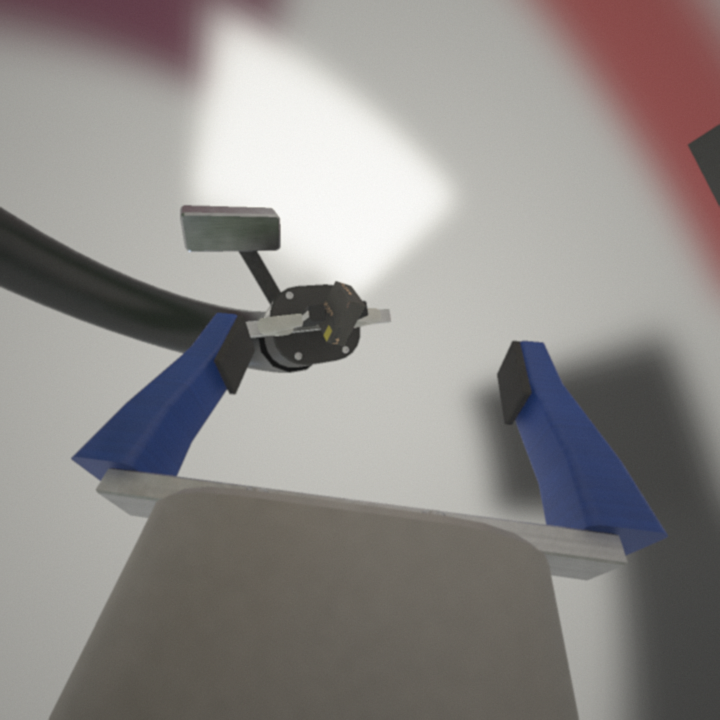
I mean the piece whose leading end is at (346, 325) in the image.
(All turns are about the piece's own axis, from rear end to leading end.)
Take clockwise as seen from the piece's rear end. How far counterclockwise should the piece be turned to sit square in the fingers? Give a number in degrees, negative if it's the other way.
-20
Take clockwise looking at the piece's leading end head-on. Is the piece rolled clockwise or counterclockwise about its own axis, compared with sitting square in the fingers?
Clockwise
